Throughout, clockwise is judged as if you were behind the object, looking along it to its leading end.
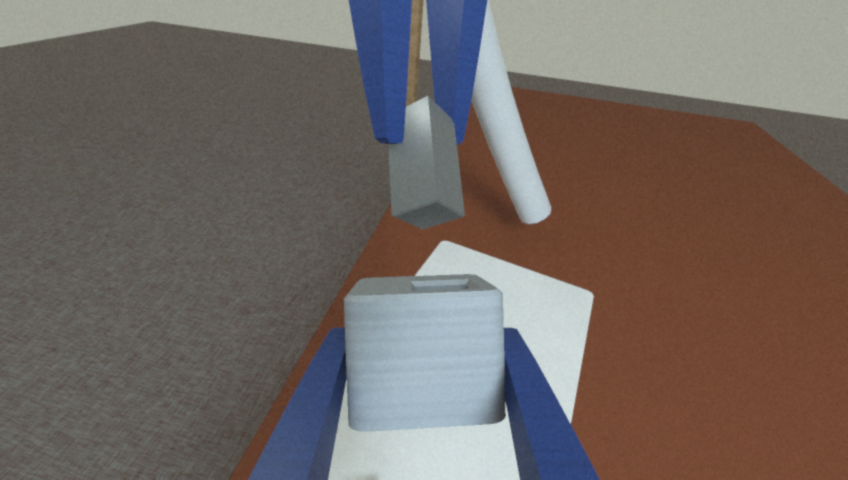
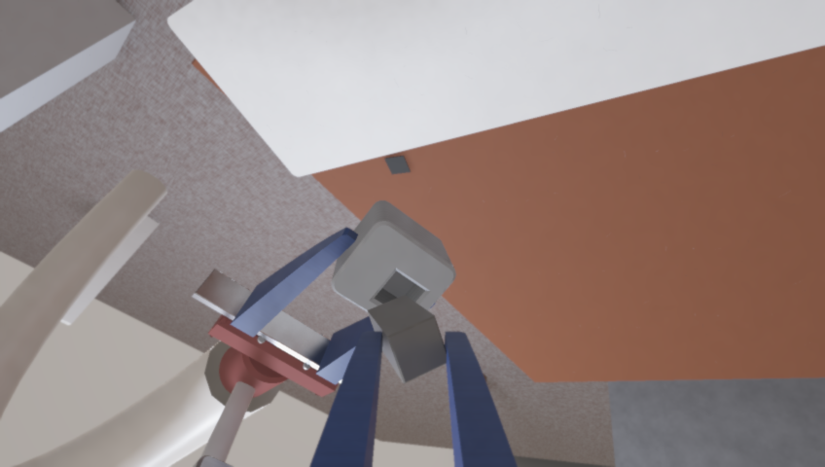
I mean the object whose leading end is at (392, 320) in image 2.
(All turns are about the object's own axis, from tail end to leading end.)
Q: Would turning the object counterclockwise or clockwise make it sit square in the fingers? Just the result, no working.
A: clockwise
